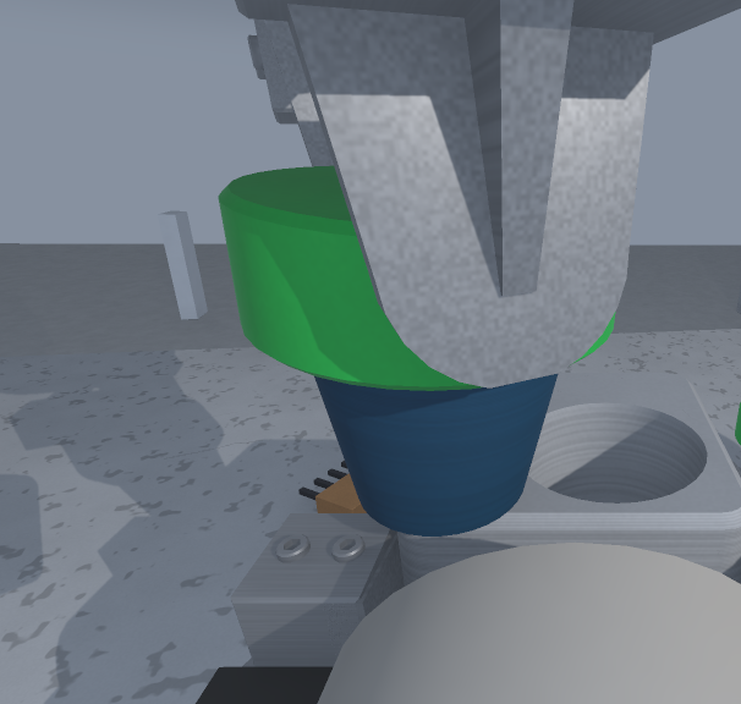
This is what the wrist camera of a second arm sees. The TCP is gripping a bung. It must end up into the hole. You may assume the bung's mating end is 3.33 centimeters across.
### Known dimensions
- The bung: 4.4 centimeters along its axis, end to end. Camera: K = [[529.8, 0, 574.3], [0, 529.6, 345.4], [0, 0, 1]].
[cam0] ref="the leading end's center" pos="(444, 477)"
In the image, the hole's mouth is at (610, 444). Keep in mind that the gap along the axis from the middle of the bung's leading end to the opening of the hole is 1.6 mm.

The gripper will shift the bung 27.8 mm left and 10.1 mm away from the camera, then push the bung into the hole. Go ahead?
Not yet. That move goes the wrong way. Tilt the bung's tail end 5° left and 4° away from the camera, pivoting on its leading end. Shift the bung 27.8 mm right and 10.1 mm away from the camera. Then push it straight in.
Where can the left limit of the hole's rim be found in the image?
(515, 449)
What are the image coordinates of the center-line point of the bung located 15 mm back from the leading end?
(443, 393)
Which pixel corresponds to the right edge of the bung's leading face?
(525, 478)
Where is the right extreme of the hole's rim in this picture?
(702, 440)
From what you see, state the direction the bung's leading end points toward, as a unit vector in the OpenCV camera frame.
[-0.09, 0.91, 0.40]
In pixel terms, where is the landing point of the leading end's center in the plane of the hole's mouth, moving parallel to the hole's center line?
(445, 485)
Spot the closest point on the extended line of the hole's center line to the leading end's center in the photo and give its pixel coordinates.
(610, 436)
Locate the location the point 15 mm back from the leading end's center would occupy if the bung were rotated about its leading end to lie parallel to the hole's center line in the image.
(436, 390)
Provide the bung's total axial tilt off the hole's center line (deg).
6°
